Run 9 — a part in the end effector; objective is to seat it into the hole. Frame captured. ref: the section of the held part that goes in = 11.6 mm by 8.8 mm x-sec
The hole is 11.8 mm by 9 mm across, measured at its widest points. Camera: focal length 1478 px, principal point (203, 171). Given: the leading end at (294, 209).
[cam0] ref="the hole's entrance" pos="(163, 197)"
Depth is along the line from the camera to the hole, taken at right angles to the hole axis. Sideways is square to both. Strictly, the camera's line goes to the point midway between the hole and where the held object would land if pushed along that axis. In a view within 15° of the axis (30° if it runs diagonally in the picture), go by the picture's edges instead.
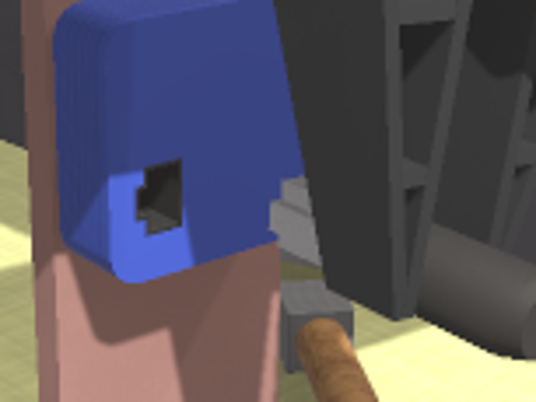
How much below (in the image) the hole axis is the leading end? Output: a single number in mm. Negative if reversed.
-8
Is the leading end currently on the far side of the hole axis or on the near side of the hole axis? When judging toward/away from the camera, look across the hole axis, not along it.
far side
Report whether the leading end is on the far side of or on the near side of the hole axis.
far side
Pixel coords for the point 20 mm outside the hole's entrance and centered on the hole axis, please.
(232, 231)
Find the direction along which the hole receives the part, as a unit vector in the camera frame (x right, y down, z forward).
[-0.60, -0.28, 0.75]
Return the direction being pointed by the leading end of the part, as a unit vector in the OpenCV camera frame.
[-0.60, -0.28, 0.75]
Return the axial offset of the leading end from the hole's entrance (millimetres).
26 mm
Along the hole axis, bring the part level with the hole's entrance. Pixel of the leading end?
(202, 168)
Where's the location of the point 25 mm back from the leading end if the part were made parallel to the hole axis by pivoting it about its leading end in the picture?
(398, 257)
